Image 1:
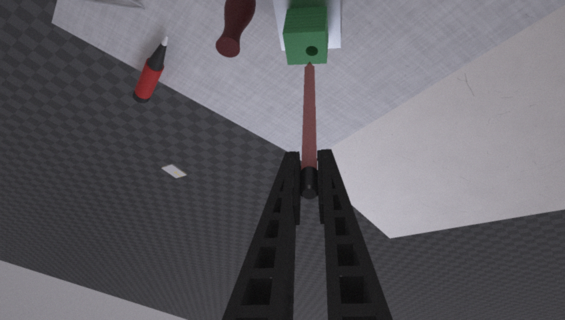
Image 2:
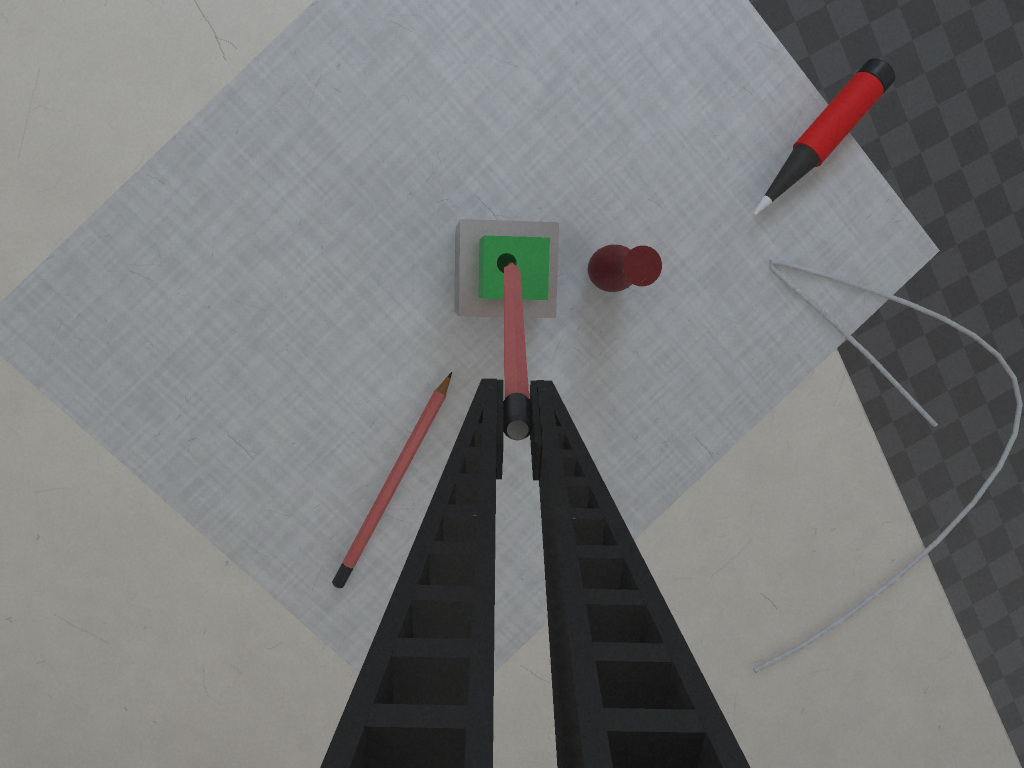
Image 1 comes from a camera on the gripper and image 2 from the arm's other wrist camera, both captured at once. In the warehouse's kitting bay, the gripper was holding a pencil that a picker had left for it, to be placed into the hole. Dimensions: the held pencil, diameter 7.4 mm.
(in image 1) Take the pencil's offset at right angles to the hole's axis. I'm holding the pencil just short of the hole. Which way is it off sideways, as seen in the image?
Left.
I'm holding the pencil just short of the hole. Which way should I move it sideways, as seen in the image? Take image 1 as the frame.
Right.
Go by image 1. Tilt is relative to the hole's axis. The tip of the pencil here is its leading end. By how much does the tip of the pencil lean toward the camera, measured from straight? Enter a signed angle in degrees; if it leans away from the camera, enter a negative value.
-20°
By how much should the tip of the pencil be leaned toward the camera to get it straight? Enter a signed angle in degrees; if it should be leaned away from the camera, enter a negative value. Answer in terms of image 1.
20°
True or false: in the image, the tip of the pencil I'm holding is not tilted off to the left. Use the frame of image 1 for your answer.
False
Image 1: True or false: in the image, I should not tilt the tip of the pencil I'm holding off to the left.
True
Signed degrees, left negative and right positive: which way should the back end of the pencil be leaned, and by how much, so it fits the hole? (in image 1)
-2°
